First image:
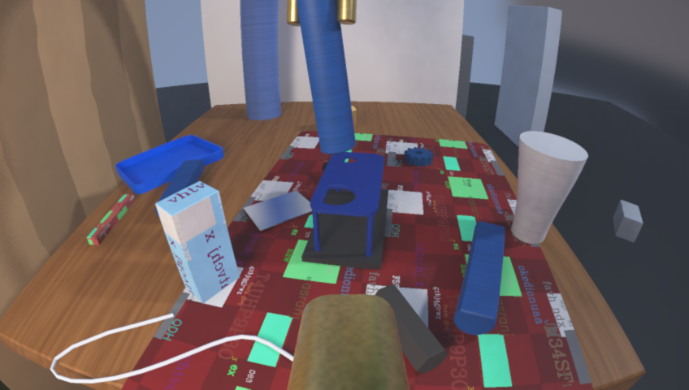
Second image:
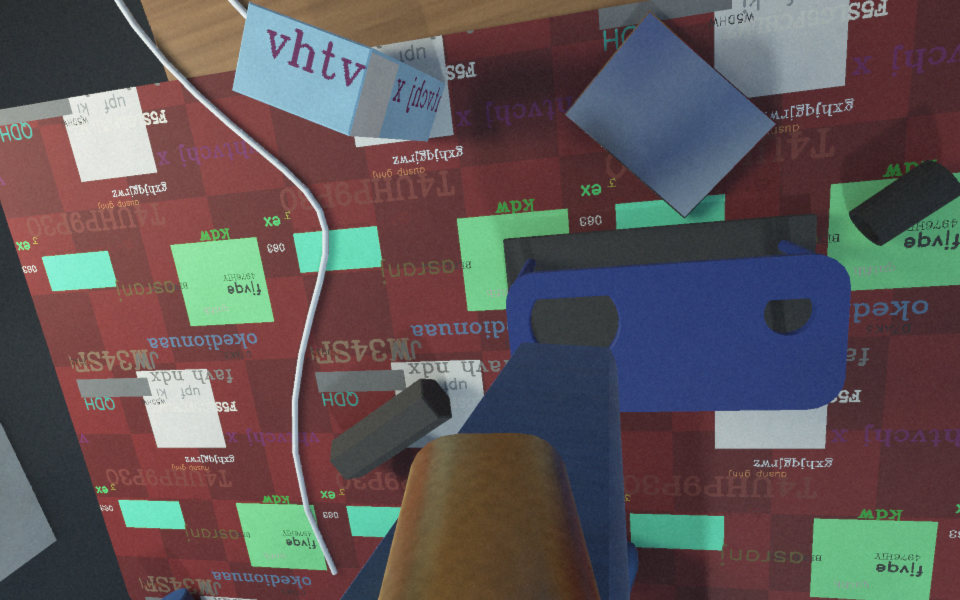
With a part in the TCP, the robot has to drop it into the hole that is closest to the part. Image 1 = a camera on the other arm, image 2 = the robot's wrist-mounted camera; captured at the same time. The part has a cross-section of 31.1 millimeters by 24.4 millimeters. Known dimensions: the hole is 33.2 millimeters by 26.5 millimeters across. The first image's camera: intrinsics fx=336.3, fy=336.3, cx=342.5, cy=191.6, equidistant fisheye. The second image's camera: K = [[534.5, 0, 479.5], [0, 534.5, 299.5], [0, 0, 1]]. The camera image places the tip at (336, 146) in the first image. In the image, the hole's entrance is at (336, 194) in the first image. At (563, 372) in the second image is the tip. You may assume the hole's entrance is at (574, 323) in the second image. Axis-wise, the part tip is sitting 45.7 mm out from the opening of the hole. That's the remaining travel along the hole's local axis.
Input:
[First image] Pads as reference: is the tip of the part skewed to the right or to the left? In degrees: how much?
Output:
6° right

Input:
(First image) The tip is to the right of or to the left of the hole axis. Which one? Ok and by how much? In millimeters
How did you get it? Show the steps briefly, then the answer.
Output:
Tip at (336, 146), hole at (336, 194)
Gap along the axis ≈ 45.7 mm
Pushed straight in, it lands at (337, 195)
Its miss has a component of 0.6 px to the right
Scale that way ≈ 1.16 px/mm
Offset = 0.6 / 1.16 = 0.5 mm
Answer: 0.5 mm right

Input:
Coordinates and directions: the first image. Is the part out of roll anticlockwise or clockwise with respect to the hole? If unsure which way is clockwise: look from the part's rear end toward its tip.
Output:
clockwise

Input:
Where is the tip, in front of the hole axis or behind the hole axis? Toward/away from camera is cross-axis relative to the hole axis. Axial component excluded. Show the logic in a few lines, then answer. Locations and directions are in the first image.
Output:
The first image: tip at (336, 146), hole at (336, 194)
The second image: tip at (563, 372), hole at (574, 323)
Let g be the gap along the axis, d the offset away from the first image's camera, and s the offset to the right in the first image
s ≈ 0.5 mm
In the first image it looks 38.3 mm out along the axis: 0.86 g + 0.51 d = 38.3
In the second image it looks -1.8 mm across the axis (right is positive): 0.95 d + 0.32 s = -1.8
Solving: g = 45.8 mm, d = -2.1 mm
Answer: in front

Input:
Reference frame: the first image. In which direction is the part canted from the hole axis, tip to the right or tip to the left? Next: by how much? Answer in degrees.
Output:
7° right

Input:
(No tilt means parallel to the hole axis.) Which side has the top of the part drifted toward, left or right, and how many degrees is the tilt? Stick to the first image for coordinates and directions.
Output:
Left, 7°
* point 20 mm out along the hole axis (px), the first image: (336, 173)
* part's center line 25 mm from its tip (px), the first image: (332, 117)
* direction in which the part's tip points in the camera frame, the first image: [0.13, 0.85, 0.51]
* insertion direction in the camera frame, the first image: [0.00, 0.86, 0.50]
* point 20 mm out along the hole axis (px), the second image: (572, 340)
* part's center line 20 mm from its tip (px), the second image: (557, 393)
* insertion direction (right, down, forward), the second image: [0.19, -0.26, 0.95]
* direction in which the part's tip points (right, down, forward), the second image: [0.23, -0.15, 0.96]
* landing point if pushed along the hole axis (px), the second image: (568, 325)

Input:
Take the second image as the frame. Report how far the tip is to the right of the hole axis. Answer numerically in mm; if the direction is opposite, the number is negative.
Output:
-1.8

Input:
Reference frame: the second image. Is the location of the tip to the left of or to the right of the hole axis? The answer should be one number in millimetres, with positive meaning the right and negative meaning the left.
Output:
-1.8
